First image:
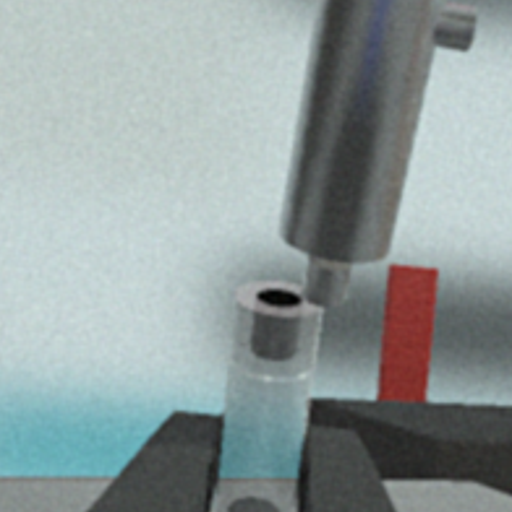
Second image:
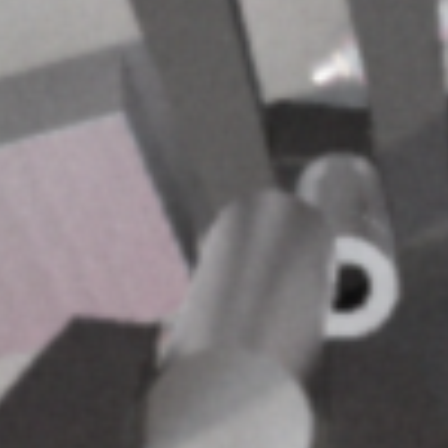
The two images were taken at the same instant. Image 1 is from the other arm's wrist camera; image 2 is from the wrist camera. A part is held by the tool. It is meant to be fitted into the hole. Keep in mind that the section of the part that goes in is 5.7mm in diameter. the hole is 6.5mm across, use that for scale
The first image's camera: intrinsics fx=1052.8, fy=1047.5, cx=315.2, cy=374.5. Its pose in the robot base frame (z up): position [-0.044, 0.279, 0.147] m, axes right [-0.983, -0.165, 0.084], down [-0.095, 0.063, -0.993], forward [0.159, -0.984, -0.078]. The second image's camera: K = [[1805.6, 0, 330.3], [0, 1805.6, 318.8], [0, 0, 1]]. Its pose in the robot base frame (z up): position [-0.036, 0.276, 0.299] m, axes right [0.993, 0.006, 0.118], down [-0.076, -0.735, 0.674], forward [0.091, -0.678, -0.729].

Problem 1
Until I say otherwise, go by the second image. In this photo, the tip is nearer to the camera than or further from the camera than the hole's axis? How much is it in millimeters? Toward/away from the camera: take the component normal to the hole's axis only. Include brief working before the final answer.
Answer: The second image: tip at (278, 231), hole at (344, 287)
The first image: tip at (322, 298), hole at (279, 298)
Let g be the gap along the axis, d the offset away from the second image's camera, and s the offset to the right in the second image
s ≈ -7.5 mm
In the second image it looks -6.5 mm out along the axis: 0.34 g + 0.94 d + 0.05 s = -6.5
In the first image it looks 0.6 mm out along the axis: 0.92 g + 0.38 d + 0.09 s = 0.6
Solving: g = 4.8 mm, d = -8.2 mm
Answer: Nearer, 8.2 mm
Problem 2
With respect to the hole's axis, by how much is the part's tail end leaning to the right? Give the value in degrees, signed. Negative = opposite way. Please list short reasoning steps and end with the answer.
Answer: Tip at (278, 231)
50 mm back along its center line: (231, 410)
If it were straight, that would be at (264, 414)
The difference has a component of 32.6 px to the left
At about 11.8 px/mm, that's 32.6 / 11.8 = 2.8 mm
Its tail end leans asin(2.8 / 50) = 3° that way, so its tip points to the right
Answer: -3
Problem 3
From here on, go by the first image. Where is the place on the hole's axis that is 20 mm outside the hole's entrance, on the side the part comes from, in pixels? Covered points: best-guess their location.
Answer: (296, 155)
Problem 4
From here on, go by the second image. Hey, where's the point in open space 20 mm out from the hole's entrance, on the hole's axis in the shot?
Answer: (345, 352)
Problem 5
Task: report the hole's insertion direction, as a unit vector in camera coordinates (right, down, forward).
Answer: [0.00, -0.36, 0.93]
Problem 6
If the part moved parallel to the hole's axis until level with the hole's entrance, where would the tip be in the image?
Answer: (279, 218)
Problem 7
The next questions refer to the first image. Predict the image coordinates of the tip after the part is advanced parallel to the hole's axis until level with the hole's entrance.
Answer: (317, 332)
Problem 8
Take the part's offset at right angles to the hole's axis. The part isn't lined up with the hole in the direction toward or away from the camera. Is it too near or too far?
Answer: Too near
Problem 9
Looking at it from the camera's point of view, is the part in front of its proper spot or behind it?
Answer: front
